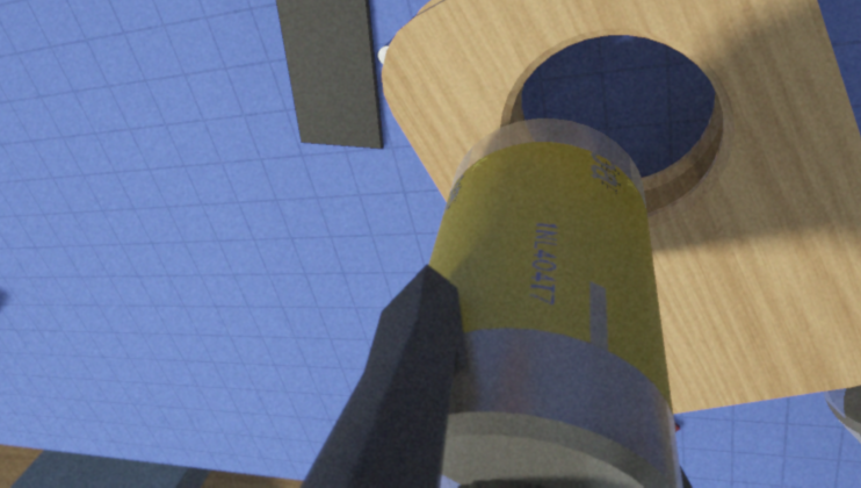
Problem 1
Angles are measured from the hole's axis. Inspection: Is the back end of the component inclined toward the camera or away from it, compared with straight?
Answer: The back end is inclined 3° away from the camera.

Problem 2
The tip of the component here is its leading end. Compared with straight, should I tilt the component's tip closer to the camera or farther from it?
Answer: Farther from the camera.

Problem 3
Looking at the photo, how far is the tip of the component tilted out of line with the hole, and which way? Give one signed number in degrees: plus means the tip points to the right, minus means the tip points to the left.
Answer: -4°

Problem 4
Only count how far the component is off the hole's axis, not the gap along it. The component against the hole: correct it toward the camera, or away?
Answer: toward the camera

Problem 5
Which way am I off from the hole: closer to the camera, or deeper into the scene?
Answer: Deeper into the scene.

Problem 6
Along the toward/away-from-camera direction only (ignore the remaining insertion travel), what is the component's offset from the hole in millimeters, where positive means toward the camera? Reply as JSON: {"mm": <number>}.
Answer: {"mm": -17}

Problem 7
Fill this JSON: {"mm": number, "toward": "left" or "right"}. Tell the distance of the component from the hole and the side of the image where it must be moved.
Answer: {"mm": 13, "toward": "right"}
